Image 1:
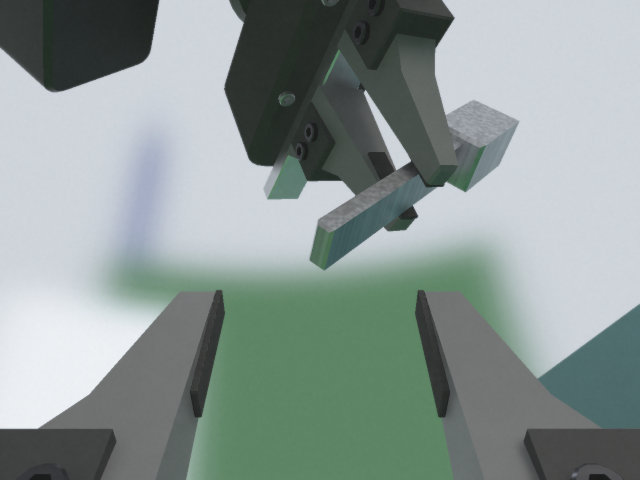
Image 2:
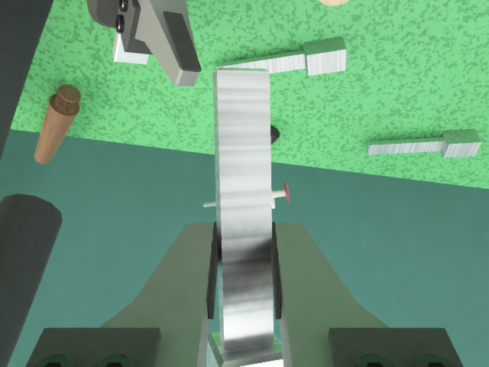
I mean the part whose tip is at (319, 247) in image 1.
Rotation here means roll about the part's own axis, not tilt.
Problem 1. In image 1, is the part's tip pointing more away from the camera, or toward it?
Toward
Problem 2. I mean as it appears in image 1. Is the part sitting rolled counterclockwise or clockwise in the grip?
Counterclockwise
